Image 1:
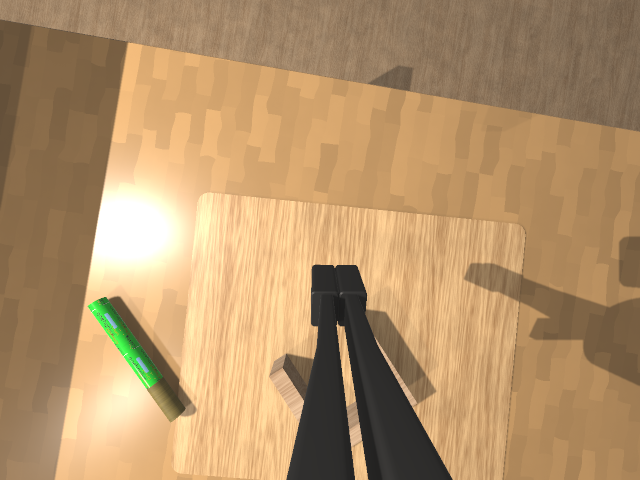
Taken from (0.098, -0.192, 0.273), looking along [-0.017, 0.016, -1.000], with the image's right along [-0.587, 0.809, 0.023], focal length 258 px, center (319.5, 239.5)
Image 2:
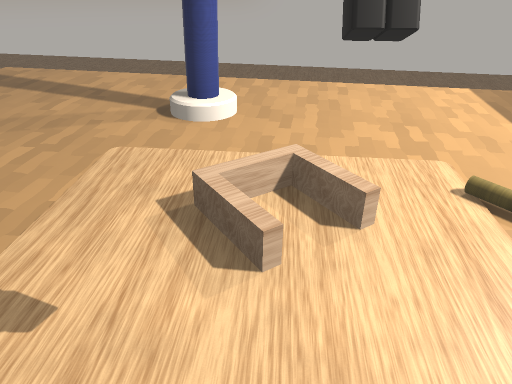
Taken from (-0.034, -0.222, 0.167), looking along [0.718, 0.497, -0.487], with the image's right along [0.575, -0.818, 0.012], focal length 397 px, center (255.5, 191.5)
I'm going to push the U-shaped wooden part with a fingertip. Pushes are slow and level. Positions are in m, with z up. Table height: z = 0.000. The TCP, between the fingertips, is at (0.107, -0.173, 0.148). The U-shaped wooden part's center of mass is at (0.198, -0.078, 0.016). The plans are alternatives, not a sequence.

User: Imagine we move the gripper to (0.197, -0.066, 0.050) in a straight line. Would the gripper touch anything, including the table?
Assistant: No.

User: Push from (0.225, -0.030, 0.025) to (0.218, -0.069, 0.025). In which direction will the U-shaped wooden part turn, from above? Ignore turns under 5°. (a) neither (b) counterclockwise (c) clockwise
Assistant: c

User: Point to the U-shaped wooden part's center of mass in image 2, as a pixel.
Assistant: (273, 190)

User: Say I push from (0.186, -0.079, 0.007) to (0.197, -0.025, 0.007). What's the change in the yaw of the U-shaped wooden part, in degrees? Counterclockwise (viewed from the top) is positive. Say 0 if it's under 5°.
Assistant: -10

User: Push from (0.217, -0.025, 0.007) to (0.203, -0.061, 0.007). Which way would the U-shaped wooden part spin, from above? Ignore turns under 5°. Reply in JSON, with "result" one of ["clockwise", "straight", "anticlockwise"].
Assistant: {"result": "straight"}

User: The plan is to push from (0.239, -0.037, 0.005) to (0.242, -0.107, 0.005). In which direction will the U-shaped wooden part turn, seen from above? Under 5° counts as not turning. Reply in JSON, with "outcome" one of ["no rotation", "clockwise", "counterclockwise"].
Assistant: {"outcome": "clockwise"}

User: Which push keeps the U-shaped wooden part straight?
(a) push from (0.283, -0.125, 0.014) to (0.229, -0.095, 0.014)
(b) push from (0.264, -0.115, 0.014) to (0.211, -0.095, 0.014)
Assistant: (a)

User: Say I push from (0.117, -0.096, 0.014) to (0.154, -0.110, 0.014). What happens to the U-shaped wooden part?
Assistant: It slides, and turns counterclockwise by about 20° (seen from above).

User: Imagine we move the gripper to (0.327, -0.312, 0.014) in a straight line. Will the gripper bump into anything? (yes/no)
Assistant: no

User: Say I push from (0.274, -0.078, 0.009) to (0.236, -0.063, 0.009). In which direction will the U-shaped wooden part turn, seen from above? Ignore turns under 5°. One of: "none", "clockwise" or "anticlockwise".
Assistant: anticlockwise
